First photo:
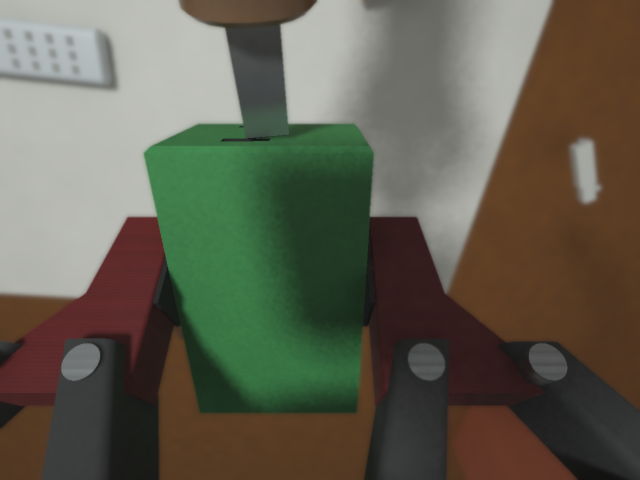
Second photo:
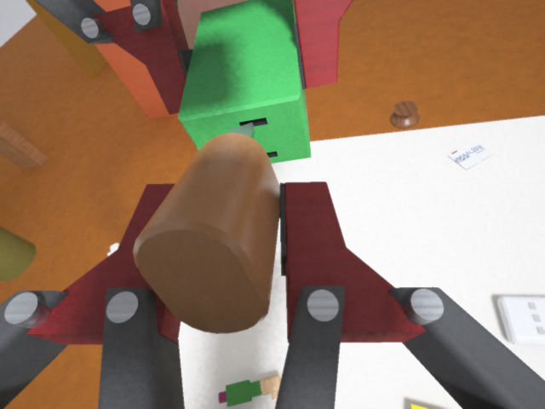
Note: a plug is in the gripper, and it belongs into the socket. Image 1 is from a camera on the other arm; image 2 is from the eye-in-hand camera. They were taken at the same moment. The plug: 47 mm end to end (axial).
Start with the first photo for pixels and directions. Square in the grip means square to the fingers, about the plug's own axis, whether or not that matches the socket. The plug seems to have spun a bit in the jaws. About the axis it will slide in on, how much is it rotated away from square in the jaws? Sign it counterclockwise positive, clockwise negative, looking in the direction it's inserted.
19°

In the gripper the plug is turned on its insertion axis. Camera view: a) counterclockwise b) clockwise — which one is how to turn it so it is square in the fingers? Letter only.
b

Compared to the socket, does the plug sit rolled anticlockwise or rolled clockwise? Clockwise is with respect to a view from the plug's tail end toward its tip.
Anticlockwise

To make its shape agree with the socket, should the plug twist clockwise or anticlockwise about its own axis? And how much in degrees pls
8° clockwise

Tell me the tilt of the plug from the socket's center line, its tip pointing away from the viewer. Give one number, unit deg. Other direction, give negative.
25

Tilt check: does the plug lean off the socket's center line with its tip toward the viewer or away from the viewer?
Away

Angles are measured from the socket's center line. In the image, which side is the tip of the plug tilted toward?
Right

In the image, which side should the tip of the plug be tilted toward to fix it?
Left

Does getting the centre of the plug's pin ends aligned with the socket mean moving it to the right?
No
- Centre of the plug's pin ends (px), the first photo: [265, 112]
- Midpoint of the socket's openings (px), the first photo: [253, 132]
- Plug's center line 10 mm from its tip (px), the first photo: [256, 45]
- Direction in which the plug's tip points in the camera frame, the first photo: [0.00, 0.63, 0.78]
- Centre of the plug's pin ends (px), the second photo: [251, 150]
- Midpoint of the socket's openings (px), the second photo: [259, 140]
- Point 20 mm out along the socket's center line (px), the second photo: [258, 203]
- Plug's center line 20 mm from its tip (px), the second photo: [237, 188]
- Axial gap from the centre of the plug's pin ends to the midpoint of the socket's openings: 3.2 mm
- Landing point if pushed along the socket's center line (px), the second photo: [251, 141]
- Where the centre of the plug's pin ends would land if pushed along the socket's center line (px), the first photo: [266, 132]
